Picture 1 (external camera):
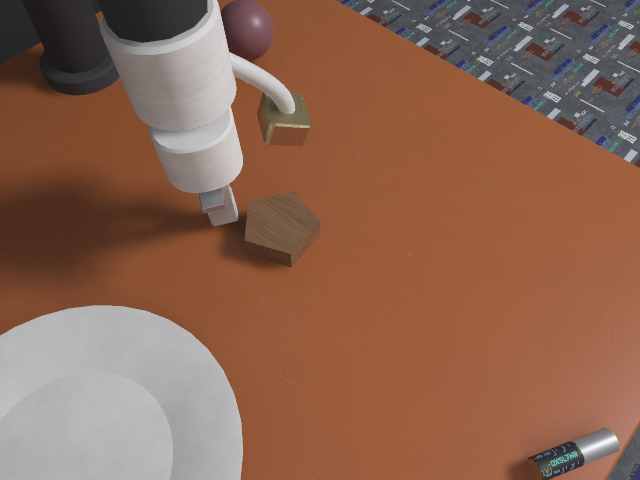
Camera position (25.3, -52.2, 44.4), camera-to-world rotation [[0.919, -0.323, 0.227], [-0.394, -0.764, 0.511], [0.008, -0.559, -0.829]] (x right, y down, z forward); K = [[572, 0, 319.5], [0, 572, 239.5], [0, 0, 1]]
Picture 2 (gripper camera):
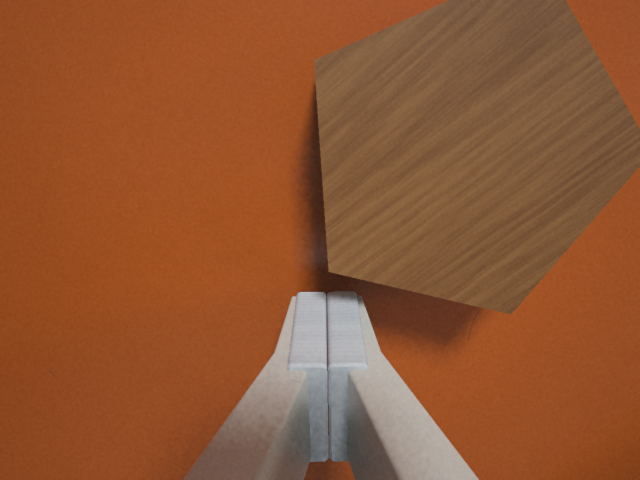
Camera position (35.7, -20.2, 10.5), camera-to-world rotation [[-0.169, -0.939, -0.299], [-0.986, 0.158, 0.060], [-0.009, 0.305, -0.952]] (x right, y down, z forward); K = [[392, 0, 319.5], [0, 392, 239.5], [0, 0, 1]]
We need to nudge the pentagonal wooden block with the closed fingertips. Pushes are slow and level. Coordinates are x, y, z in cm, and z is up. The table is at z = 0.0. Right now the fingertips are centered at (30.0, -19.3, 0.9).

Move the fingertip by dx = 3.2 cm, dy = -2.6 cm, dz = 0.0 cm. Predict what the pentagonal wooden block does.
It slides along with almost no turn.

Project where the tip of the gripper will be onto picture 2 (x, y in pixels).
(410, 205)

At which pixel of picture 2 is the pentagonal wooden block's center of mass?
(450, 158)
